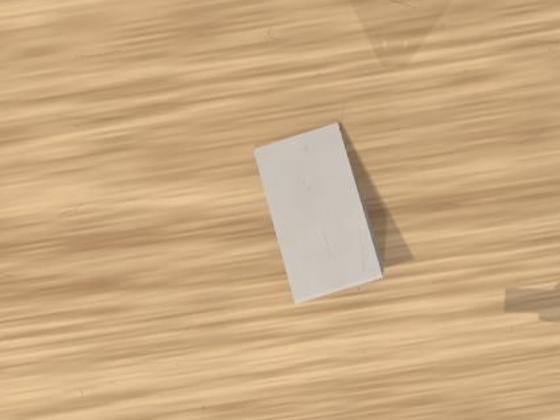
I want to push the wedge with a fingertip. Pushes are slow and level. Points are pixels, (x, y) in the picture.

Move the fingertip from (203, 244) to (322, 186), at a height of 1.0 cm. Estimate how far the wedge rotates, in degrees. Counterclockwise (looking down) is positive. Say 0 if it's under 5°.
-43
